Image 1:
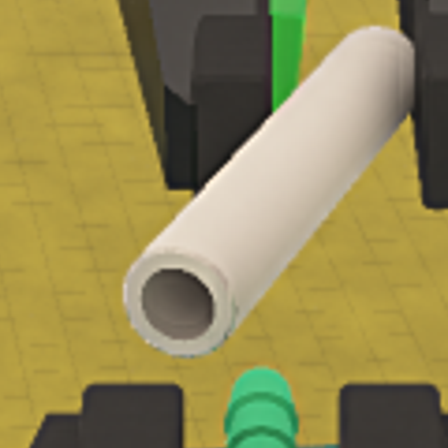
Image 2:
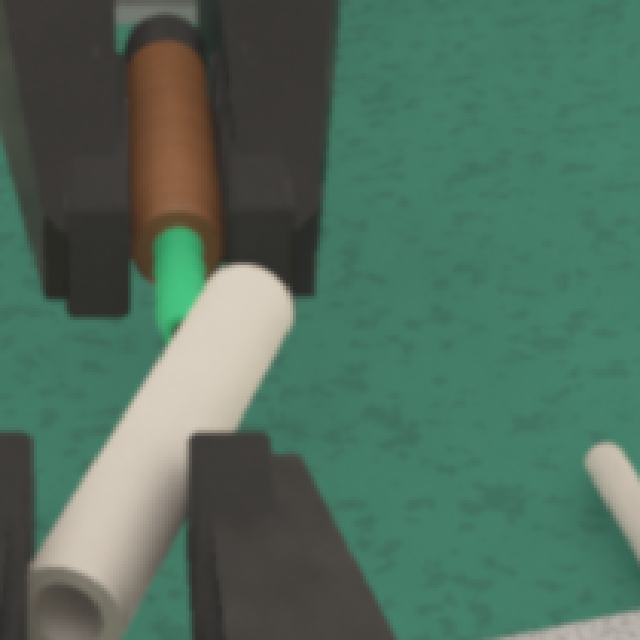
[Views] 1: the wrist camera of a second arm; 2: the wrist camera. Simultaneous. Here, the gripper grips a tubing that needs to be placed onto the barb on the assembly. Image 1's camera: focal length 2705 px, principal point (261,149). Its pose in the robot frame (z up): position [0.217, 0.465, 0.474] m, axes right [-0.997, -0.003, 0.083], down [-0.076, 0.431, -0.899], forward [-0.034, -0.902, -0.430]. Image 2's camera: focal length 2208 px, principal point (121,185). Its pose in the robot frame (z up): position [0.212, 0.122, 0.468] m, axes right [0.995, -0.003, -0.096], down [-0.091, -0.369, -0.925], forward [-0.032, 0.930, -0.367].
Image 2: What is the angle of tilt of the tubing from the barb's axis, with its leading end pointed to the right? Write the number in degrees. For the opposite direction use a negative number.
18.9

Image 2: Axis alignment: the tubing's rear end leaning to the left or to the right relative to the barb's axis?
Left

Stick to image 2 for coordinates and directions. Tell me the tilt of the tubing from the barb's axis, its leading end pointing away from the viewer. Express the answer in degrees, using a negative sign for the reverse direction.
-0.2

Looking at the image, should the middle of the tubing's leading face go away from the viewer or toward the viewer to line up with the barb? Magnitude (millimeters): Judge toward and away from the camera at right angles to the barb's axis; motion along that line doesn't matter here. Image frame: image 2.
Away, 4 mm

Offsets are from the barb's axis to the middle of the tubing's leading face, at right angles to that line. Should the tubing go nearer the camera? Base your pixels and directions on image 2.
No

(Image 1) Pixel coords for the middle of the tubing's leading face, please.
(177,304)

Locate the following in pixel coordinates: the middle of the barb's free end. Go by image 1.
(261,393)

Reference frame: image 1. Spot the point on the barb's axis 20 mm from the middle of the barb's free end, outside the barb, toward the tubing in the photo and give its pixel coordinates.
(261,263)

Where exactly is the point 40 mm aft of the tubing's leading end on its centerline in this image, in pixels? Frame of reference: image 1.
(349,107)

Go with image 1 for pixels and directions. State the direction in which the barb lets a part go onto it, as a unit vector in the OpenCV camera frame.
[0.00, 0.40, -0.92]

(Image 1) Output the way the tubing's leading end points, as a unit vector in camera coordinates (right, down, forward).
[-0.32, 0.35, -0.88]

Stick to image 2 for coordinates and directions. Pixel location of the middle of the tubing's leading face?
(249,304)

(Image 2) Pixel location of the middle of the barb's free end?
(184,333)

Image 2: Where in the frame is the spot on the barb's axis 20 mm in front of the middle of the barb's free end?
(191,442)

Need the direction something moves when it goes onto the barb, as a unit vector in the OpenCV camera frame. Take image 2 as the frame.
[-0.01, -0.40, 0.92]

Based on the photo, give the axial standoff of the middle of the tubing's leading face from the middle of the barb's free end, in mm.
4 mm

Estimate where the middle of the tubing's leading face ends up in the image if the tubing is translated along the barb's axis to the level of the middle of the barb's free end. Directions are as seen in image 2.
(246,286)

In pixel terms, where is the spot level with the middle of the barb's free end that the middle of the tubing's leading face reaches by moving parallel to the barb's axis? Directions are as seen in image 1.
(176,330)
